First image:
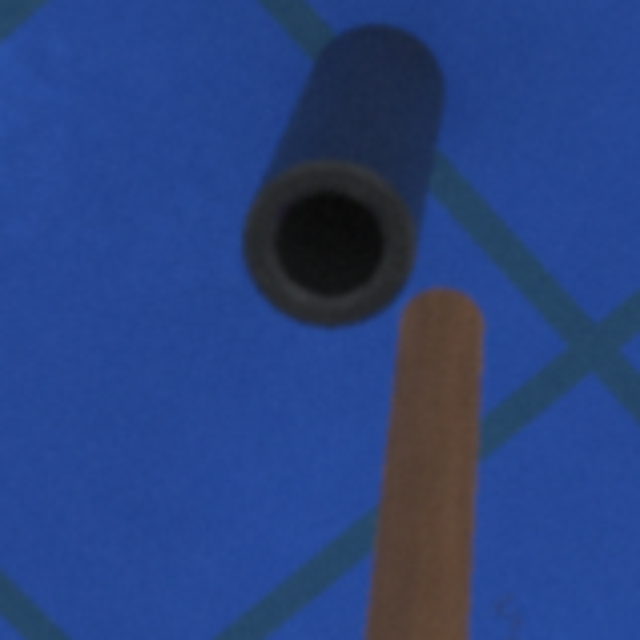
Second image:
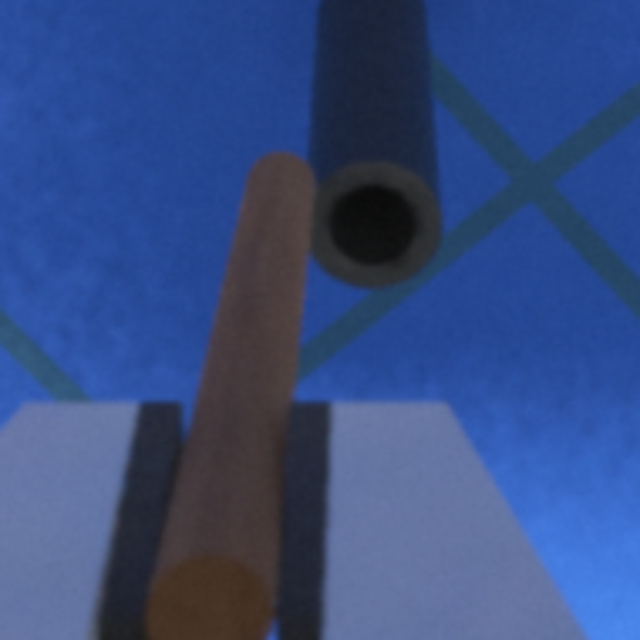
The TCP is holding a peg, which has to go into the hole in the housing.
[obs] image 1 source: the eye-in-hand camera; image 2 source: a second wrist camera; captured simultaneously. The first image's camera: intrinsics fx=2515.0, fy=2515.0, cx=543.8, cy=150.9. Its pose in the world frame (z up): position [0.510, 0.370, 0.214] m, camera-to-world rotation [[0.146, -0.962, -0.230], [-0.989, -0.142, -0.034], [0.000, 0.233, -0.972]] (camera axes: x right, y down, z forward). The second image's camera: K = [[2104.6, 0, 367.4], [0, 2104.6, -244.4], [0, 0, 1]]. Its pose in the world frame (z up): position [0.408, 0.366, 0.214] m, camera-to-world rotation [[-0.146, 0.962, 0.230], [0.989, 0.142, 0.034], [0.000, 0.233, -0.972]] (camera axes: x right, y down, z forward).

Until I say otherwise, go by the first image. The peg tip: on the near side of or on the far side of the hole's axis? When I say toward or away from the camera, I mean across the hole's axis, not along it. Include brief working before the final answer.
The first image: tip at (441, 324), hole at (328, 247)
The second image: tip at (280, 185), hole at (372, 229)
Let g be the gap along the axis, d the offset away from the first image's camera, and s the offset to the right in the first image
s ≈ 6.9 mm
In the first image it looks 2.2 mm out along the axis: 0.28 g + 0.96 d - 0.09 s = 2.2
In the second image it looks -2.9 mm out along the axis: 0.44 g - 0.88 d - 0.2 s = -2.9
Solving: g = 1.5 mm, d = 2.5 mm
So: far side

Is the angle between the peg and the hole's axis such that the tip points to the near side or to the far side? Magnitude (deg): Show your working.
Tip at (441, 324)
20 mm back along its center line: (425, 530)
If it were straight, that would be at (424, 453)
The difference has a component of 78.9 px to the far side
At about 20.06 px/mm, that's 78.9 / 20.06 = 3.9 mm
Its back end leans asin(3.9 / 20) = 11° that way, so its tip points to the near side
So: near side, 11°

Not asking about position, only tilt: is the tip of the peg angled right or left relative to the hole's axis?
left

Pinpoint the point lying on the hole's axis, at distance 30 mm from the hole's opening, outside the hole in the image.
(270, 435)

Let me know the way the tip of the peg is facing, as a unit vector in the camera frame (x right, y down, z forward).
[0.00, -0.42, 0.91]

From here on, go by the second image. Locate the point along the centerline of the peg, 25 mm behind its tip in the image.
(263, 292)

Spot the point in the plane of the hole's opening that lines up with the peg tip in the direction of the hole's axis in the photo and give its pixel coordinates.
(281, 175)

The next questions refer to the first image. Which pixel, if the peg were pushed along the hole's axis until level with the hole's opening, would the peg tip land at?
(443, 316)
